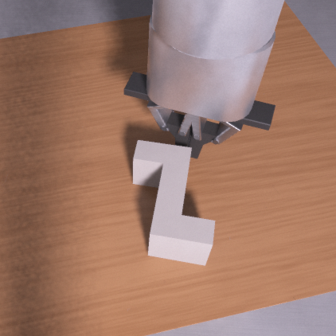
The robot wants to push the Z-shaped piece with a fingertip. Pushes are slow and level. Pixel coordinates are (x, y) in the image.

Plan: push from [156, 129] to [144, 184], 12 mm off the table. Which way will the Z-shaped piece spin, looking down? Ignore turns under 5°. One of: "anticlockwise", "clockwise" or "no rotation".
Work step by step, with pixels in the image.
In the image, it goes mostly down.
The center of mass is at [170, 200]. Projected to the push's height, it's at [169, 204].
The push's line passes left of the center of mass.
Pushing down, left of the center of mass, turns it counterclockwise.
Answer: anticlockwise
